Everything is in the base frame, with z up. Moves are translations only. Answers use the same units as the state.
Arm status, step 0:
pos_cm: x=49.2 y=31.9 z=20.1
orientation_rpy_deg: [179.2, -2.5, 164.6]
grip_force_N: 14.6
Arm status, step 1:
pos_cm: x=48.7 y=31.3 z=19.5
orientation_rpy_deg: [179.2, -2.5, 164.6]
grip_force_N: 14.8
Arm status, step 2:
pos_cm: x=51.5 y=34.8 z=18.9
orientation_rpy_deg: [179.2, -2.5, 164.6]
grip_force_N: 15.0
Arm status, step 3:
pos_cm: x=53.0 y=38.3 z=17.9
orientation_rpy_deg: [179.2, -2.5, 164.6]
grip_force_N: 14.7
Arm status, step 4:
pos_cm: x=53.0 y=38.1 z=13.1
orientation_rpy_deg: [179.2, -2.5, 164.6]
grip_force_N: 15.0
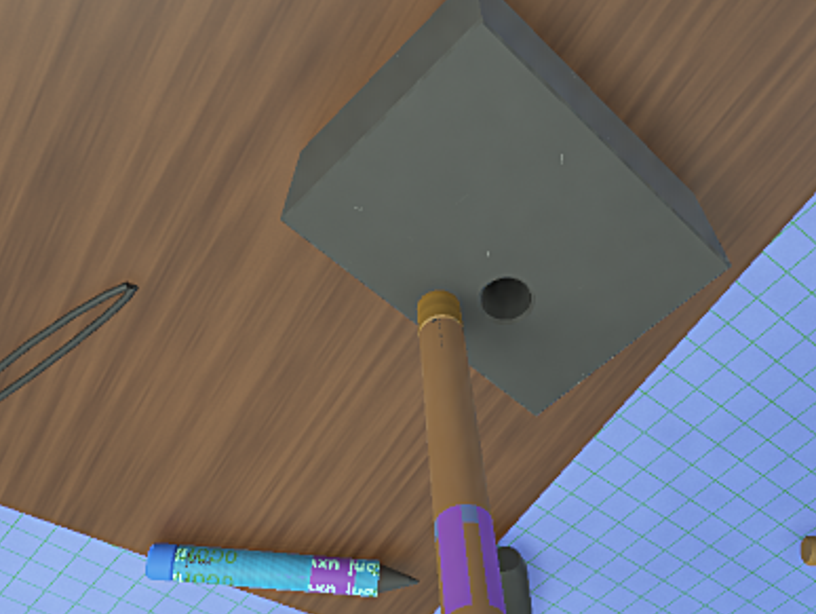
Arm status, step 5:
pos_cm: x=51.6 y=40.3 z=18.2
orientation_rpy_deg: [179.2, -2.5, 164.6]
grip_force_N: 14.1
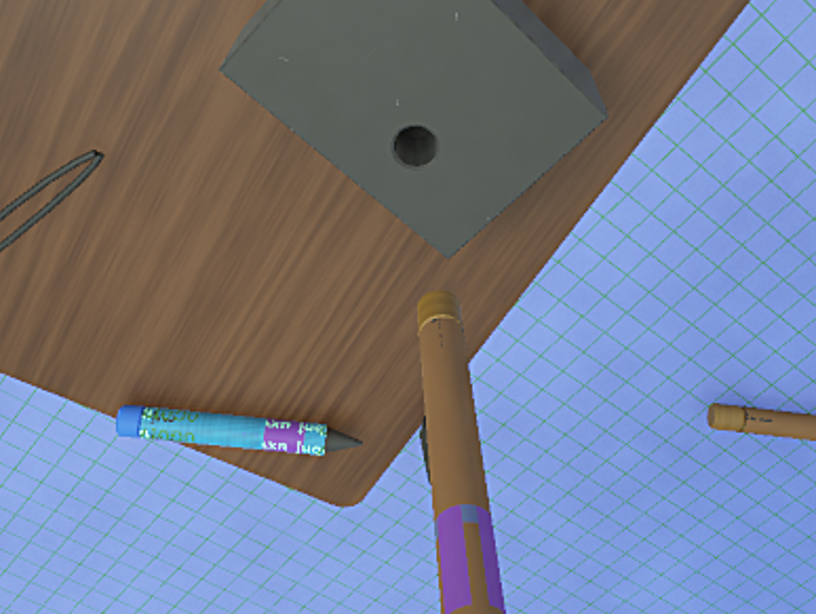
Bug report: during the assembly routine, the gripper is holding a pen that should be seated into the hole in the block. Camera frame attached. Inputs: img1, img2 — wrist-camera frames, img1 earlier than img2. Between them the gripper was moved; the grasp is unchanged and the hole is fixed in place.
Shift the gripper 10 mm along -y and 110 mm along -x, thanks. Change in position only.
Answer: x=-11.0 y=-1.0 z=0.0
